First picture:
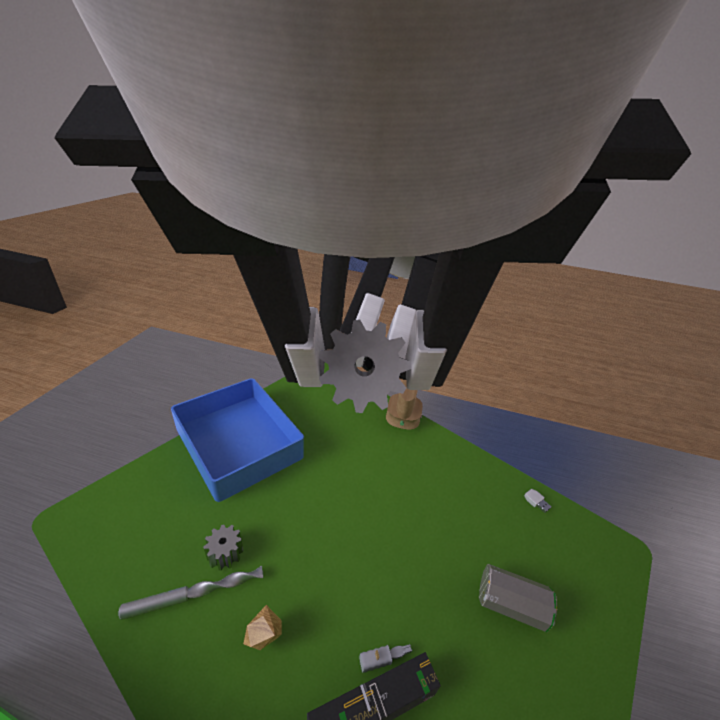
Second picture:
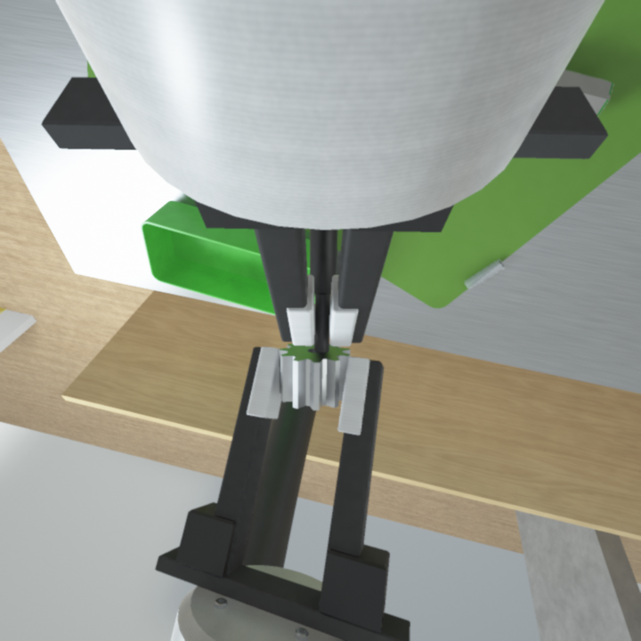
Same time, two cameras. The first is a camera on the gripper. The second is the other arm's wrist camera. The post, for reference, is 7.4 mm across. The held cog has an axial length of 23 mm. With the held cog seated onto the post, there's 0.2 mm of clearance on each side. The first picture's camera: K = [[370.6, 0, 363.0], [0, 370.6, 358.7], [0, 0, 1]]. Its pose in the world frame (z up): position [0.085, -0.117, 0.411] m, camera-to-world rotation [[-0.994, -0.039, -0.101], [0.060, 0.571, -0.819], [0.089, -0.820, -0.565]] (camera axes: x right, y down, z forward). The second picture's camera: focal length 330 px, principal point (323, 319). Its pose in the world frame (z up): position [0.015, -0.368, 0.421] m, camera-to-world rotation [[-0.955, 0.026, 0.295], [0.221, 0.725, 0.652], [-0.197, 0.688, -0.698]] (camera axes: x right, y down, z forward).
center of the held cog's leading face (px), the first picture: (364, 363)
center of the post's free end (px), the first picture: (372, 363)
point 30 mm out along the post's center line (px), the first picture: (374, 367)
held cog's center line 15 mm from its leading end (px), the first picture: (364, 365)
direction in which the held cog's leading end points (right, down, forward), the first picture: [0.01, -0.05, 1.00]
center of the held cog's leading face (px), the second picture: (315, 350)
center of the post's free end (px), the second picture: (321, 351)
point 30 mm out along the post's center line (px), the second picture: (320, 406)
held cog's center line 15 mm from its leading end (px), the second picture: (314, 378)
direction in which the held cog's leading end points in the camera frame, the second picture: [0.02, -0.98, -0.21]
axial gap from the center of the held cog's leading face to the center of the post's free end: 0.2 mm
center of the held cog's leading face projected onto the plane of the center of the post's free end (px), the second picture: (315, 350)
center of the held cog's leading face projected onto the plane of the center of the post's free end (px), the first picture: (364, 362)
